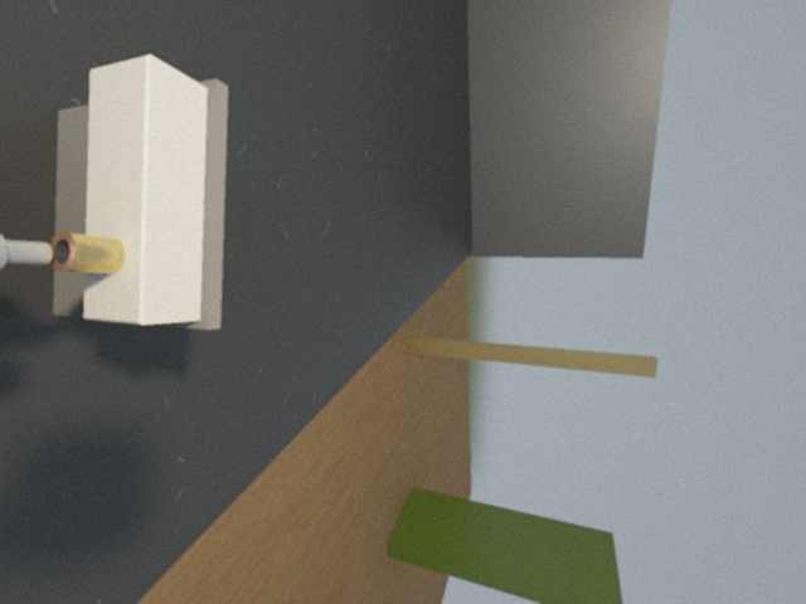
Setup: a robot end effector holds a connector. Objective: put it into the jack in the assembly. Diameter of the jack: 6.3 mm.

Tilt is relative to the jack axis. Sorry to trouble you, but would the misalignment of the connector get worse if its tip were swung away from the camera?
Yes

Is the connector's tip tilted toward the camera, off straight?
No.

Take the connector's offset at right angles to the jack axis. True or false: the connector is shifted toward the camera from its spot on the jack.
False

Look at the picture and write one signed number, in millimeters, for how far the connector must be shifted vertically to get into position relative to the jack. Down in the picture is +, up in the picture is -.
-0.8 mm
